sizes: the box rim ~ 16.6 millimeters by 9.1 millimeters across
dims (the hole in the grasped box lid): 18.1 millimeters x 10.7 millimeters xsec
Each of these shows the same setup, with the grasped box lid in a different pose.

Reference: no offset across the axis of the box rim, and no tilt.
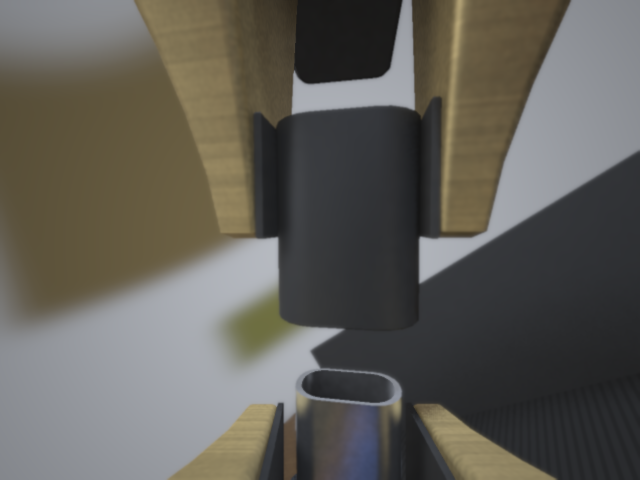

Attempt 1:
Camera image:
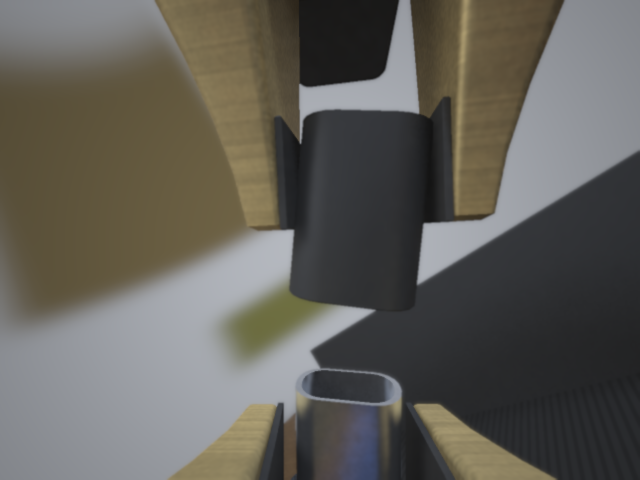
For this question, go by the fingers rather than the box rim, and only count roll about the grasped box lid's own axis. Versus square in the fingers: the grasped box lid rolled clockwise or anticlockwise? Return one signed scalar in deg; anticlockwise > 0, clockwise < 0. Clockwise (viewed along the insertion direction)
0
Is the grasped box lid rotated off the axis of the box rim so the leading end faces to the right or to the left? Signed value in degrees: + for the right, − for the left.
-5
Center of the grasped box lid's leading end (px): [350, 296]
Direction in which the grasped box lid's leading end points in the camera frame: [-0.09, 0.99, 0.06]

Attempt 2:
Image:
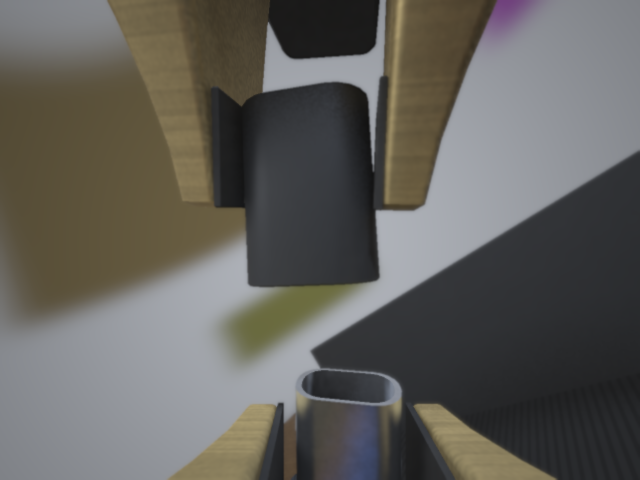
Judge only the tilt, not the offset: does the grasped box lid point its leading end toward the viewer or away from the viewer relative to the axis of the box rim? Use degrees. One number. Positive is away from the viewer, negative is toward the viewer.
-6
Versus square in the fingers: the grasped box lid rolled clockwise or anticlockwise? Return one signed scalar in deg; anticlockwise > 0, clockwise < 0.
0
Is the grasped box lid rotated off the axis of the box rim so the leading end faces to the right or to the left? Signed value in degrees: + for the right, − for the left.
3
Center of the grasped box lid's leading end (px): [313, 281]
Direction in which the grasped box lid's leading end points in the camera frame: [0.05, 1.00, -0.06]

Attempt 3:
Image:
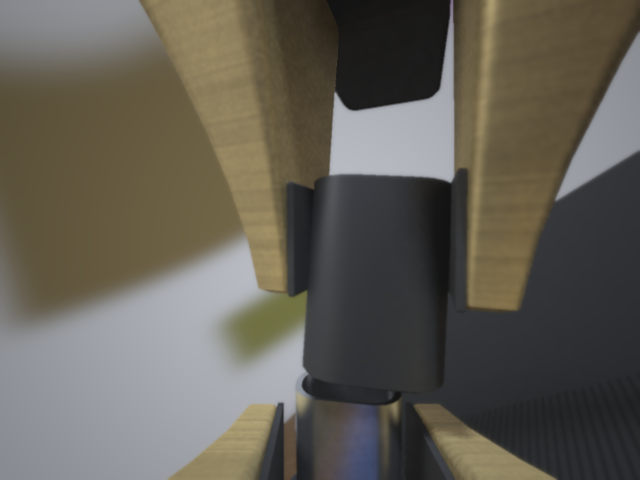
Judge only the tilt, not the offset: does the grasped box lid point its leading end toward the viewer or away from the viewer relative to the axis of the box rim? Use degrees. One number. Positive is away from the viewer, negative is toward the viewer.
-5
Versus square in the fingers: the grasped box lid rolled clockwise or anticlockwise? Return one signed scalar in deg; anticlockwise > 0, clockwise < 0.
16
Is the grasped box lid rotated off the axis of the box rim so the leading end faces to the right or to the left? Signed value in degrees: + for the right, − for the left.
-3
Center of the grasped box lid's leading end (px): [369, 368]
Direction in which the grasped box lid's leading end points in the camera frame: [-0.07, 1.00, -0.04]
